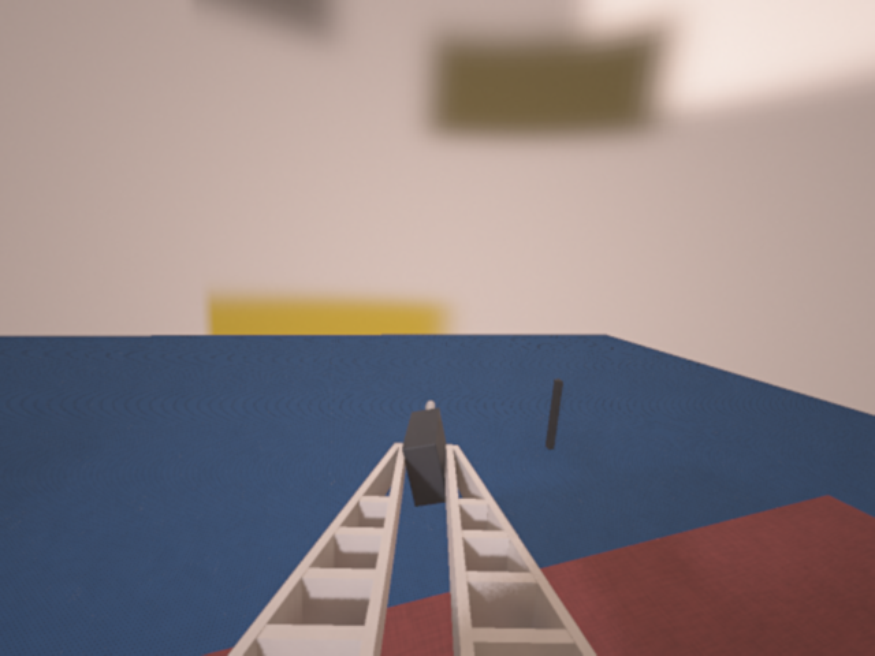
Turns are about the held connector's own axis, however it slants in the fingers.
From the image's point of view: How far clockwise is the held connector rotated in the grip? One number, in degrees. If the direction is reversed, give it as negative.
-13.7

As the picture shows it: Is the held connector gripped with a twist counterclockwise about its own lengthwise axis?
yes
